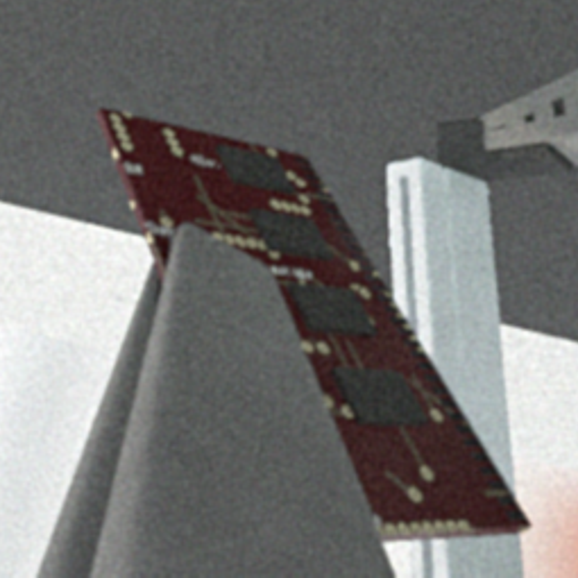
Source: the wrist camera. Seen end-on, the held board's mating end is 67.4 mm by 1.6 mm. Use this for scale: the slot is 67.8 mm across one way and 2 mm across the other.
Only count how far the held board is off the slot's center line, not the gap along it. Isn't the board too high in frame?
Yes

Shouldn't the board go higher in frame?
No

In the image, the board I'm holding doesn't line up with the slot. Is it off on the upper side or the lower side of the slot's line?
upper

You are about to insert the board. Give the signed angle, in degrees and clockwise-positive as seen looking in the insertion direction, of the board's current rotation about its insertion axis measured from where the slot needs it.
-35°

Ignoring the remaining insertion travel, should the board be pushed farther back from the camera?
Yes.

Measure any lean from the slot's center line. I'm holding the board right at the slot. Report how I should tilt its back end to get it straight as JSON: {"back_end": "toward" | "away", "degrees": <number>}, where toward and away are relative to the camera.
{"back_end": "toward", "degrees": 8}

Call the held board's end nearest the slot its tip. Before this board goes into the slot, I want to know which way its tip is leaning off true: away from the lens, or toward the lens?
Toward the lens

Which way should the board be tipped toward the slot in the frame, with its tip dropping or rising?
dropping
